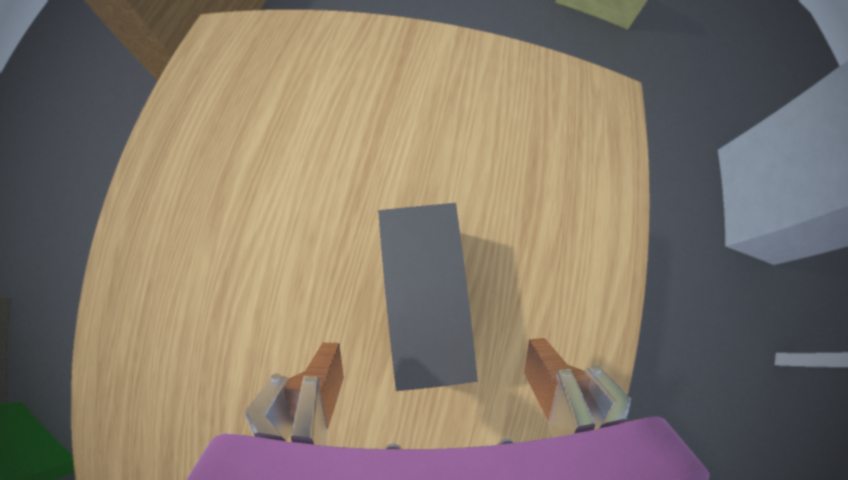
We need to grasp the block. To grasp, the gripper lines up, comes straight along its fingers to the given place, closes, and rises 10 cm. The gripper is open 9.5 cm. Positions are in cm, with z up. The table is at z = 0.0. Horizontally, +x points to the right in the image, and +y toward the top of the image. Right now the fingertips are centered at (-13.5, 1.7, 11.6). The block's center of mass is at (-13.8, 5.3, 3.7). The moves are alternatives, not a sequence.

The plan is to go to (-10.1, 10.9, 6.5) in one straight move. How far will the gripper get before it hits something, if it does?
About 8.3 cm

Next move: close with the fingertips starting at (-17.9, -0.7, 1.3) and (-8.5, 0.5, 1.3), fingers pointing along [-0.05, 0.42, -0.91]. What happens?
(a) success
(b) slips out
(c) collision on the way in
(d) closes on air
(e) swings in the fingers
a

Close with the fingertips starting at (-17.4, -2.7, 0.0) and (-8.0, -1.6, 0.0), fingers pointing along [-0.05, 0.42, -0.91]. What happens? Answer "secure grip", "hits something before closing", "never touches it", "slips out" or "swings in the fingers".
hits something before closing

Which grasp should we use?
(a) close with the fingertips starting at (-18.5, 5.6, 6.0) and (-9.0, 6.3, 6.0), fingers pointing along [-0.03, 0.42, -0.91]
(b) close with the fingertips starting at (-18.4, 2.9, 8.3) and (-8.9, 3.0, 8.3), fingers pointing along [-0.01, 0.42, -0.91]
(a)

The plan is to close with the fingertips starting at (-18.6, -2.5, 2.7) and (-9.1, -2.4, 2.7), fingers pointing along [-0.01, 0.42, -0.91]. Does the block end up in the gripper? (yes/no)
no

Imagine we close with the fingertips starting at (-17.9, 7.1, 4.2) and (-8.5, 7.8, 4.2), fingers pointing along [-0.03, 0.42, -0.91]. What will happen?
It's held firmly, and lifts cleanly.

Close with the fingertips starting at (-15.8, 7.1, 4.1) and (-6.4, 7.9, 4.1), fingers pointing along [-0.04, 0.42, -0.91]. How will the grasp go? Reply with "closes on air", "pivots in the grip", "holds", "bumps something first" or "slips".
bumps something first

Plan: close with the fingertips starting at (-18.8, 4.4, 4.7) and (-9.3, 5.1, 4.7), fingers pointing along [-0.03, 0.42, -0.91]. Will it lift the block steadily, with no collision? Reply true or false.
true

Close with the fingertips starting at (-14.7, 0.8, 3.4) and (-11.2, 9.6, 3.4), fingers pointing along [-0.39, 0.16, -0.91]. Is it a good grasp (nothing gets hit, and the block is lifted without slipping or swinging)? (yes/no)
no

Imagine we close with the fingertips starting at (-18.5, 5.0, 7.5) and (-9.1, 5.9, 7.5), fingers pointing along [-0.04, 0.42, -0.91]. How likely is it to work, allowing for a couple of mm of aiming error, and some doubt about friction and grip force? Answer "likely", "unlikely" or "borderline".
borderline
